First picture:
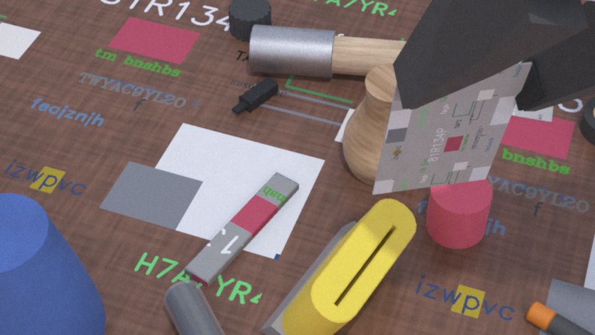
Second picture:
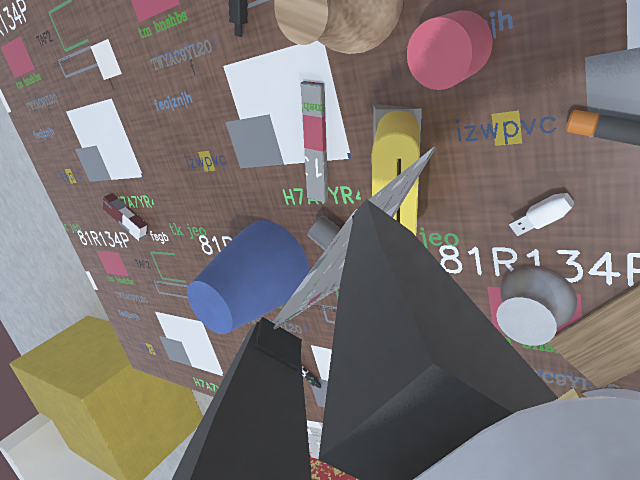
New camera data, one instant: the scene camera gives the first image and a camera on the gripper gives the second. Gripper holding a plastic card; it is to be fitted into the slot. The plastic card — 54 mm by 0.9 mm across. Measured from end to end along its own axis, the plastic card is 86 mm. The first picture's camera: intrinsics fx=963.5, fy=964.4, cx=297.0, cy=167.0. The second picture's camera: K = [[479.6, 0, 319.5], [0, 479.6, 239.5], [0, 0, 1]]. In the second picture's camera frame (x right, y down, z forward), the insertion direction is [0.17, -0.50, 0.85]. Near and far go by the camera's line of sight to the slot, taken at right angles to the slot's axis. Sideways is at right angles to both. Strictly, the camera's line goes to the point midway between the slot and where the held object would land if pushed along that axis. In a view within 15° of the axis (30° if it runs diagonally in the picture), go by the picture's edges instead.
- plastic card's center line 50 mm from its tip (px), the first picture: (448, 124)
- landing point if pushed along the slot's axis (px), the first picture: (395, 218)
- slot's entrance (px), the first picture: (366, 263)
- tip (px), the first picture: (429, 186)

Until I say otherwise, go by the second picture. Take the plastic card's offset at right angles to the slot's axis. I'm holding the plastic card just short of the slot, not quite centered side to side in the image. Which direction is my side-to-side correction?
Rightward.

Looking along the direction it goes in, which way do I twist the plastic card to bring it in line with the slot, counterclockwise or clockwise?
Twist it 44° counterclockwise.

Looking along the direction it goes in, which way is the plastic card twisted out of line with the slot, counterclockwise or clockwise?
It's twisted 44° clockwise out of line.
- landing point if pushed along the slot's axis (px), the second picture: (394, 153)
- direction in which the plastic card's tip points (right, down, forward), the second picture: [0.43, -0.56, 0.71]

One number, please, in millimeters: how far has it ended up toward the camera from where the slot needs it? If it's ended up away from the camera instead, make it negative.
+30.3 mm

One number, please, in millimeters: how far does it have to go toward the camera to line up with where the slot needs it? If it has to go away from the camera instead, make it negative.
-30.3 mm
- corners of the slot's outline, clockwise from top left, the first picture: (393, 224), (396, 227), (338, 305), (335, 302)

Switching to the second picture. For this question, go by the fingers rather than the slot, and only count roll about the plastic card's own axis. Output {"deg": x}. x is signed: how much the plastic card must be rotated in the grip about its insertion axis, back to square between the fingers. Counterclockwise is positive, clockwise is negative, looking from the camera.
{"deg": 6}
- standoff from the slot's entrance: 37.4 mm
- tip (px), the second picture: (391, 182)
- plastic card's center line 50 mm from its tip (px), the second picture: (348, 245)

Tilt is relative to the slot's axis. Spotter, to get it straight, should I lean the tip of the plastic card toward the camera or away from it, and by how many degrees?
Away from the camera, 8°

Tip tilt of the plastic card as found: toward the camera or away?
As found, the tip is tilted 8° toward the camera.
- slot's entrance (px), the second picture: (398, 206)

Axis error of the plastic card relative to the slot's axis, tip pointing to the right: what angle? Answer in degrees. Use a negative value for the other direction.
16

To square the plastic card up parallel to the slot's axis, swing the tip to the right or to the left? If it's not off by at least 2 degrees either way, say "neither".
left
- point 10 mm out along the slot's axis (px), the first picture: (375, 256)
